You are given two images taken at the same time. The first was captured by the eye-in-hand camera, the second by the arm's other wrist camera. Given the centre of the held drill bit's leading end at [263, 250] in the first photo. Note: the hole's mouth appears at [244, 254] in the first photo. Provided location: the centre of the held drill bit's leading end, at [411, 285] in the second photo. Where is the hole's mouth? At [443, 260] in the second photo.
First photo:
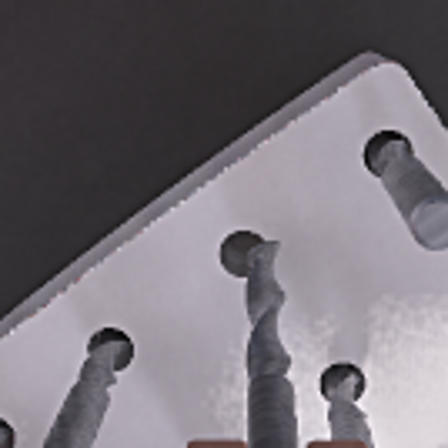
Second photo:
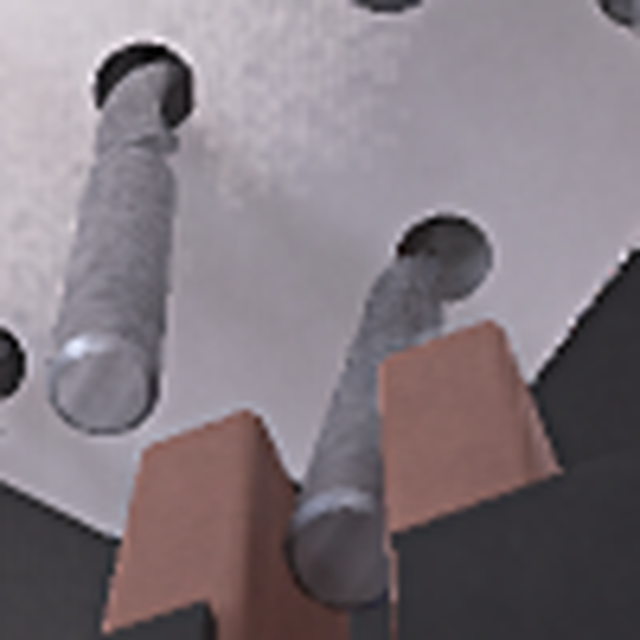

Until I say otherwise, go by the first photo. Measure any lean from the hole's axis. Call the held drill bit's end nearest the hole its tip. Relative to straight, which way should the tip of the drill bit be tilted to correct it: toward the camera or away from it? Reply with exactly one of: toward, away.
away
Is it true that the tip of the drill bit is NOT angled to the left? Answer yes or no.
no
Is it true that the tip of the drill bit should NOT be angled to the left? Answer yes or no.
yes
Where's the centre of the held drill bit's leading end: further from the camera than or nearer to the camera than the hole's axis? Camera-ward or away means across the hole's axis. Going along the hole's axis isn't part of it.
Nearer
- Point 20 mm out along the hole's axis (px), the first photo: [240, 285]
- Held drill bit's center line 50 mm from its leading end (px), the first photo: [272, 428]
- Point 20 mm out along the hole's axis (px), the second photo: [467, 358]
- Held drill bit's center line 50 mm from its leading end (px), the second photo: [376, 431]
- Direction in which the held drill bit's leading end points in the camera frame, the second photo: [0.10, -0.21, 0.97]
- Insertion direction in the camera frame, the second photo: [-0.04, -0.45, 0.89]
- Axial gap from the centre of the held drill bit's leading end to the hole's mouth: 1 mm
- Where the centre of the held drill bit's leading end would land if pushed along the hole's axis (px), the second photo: [410, 281]
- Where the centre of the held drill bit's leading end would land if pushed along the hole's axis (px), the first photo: [263, 249]
